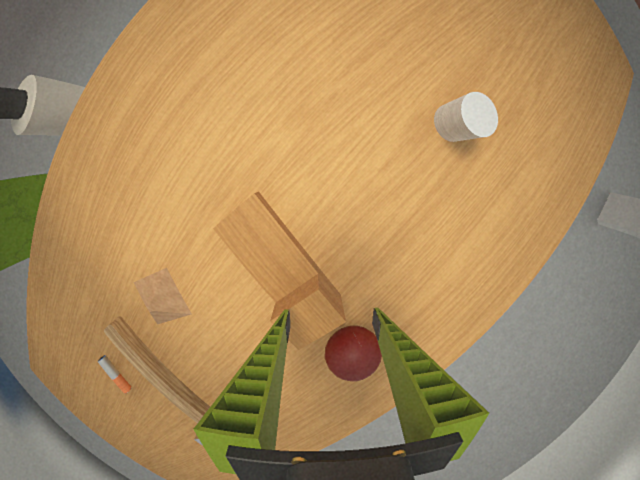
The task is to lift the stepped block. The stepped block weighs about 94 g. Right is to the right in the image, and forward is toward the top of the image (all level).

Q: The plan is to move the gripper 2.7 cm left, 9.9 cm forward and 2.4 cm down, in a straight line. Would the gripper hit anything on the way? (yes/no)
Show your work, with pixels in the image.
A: Path of the gripper's tip: (331, 317) to (292, 175)
Height above the table: 6.2 cm to 3.8 cm
Nothing is in the way.
Answer: no
